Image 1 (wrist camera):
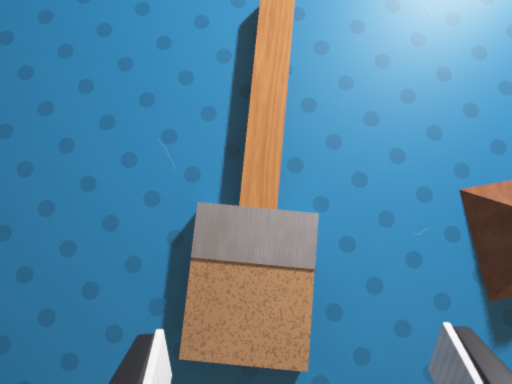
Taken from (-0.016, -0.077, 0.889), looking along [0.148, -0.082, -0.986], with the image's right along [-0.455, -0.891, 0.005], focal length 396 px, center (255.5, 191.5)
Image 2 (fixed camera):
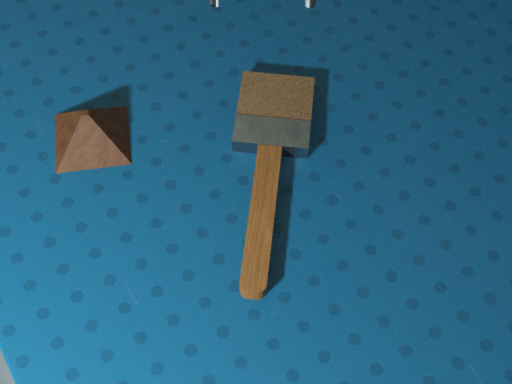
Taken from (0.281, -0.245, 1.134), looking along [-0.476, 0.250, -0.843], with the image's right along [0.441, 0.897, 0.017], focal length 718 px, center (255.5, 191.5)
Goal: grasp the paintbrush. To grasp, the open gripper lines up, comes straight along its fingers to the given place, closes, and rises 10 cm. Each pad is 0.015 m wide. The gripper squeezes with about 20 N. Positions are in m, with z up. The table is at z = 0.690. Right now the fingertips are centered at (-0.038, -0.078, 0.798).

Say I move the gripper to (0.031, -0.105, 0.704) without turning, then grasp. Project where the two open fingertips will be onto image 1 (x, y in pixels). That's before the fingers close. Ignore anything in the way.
(201, 148) and (321, 145)

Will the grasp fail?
No.
